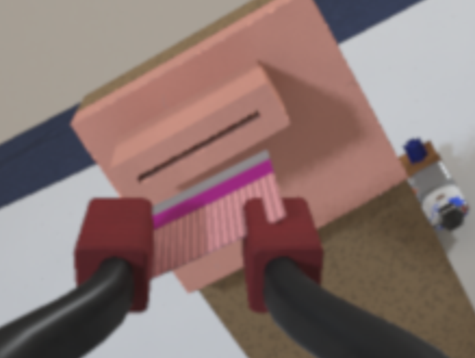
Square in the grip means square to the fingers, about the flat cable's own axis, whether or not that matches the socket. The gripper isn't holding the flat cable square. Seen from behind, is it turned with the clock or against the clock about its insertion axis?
It's turned against the clock.

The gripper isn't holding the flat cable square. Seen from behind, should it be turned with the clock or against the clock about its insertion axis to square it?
It should be turned with the clock.

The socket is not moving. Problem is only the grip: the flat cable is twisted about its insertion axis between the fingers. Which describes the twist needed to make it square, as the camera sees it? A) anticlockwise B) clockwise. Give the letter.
B

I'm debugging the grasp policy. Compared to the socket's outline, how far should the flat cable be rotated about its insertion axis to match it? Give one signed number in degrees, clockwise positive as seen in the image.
-1.9°

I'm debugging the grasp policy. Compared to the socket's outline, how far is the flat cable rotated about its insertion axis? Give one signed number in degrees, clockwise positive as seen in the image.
1.9°
